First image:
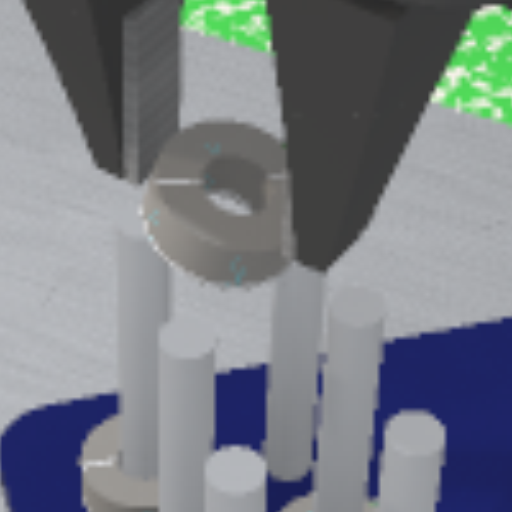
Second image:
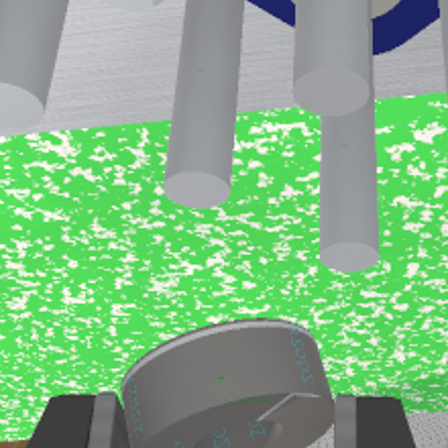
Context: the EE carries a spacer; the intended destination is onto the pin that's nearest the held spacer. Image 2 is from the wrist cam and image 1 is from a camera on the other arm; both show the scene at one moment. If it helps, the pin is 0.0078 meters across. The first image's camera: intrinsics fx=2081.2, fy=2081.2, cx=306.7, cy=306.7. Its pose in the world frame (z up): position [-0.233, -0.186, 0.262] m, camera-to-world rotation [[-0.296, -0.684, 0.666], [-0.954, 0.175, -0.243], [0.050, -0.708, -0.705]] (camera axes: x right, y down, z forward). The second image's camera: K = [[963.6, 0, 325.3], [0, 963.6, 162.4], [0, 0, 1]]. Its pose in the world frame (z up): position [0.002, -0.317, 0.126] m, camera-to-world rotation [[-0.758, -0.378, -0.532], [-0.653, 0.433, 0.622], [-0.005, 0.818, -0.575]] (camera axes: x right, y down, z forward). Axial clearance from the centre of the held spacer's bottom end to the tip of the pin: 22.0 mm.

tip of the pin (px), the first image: [187, 337]
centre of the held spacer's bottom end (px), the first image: [220, 224]
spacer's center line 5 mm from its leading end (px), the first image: [230, 199]
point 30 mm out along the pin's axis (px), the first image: [189, 165]
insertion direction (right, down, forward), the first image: [-0.05, 0.71, 0.70]
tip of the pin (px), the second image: [196, 190]
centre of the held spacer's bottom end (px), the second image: [219, 367]
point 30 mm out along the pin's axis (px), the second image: [171, 446]
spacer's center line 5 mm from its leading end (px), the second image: [230, 412]
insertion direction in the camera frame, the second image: [0.00, -0.82, 0.57]
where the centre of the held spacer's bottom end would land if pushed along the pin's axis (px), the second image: [233, 187]
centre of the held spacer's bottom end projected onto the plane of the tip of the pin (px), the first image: [217, 347]
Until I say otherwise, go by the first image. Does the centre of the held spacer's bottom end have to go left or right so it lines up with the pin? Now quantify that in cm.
left, 0.4 cm
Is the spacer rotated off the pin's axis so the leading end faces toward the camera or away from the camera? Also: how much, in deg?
away, 9.0°
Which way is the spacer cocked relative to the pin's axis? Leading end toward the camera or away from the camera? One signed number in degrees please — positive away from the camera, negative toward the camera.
9.0
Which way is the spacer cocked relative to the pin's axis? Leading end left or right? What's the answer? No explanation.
left
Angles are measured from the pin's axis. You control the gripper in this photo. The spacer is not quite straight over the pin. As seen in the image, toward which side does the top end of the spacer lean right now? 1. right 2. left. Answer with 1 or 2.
1
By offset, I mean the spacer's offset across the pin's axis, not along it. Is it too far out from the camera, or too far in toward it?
Too far in toward the camera, 2 mm.
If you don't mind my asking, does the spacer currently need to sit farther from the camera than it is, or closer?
farther
